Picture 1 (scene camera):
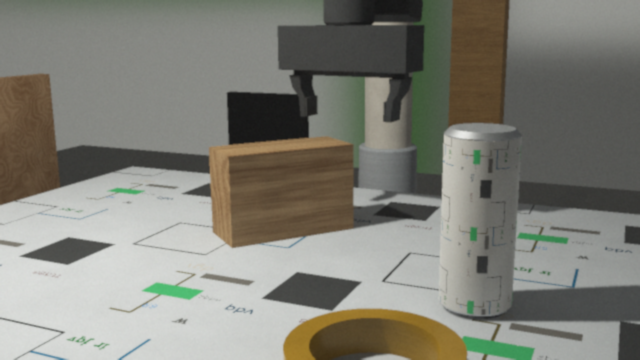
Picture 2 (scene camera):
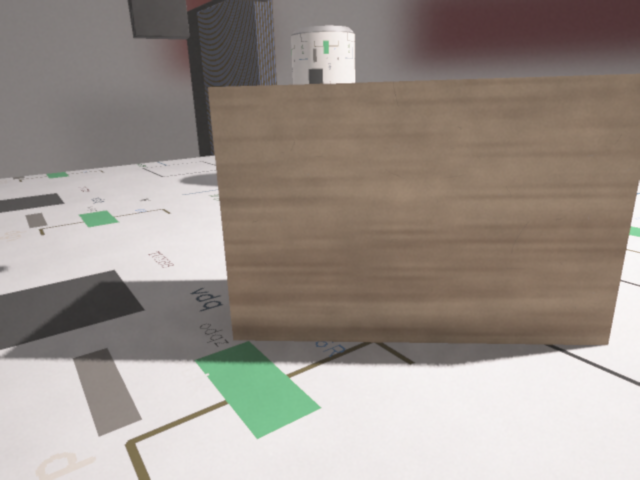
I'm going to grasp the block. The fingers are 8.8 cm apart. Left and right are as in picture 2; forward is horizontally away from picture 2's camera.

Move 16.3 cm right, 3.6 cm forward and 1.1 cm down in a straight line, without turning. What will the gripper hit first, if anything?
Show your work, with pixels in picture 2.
Path of the gripper's tip: (188, 22) to (597, 50)
Height above the table: 11.0 cm to 9.8 cm
Nothing is in the way.
Answer: Nothing
